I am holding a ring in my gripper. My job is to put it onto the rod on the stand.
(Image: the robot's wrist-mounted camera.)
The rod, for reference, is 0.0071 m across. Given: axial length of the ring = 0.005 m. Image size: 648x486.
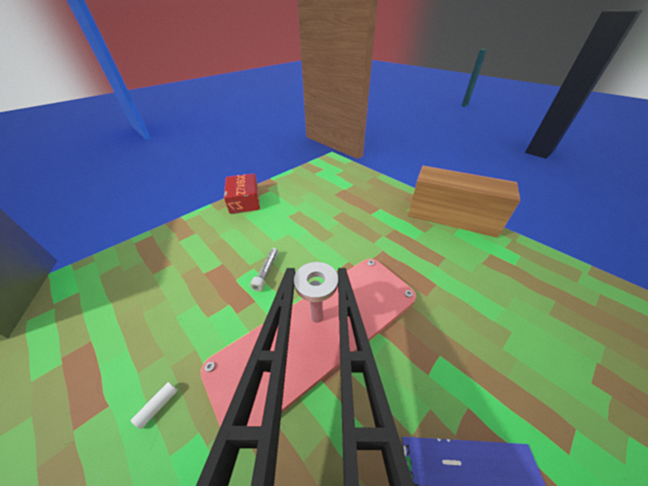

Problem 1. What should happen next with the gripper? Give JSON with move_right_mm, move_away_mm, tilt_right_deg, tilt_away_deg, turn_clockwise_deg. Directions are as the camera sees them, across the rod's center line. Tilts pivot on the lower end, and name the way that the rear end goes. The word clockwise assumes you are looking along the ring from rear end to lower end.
{"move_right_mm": -0.7, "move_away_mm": -0.4, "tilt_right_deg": 0, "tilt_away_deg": 0, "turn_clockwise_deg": 0}

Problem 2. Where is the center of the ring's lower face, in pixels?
[316, 284]

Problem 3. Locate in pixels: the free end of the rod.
[315, 286]

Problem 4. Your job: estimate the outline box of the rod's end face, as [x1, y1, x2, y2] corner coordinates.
[308, 280, 322, 291]

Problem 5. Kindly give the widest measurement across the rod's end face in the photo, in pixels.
14 px

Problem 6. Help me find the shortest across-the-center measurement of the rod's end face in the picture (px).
11 px

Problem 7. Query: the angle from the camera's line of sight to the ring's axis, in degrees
37 deg

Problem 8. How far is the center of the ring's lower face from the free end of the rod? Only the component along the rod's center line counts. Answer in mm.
1.1 mm

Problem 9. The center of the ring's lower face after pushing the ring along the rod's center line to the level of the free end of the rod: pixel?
[316, 285]

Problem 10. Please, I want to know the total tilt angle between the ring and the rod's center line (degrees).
0 deg
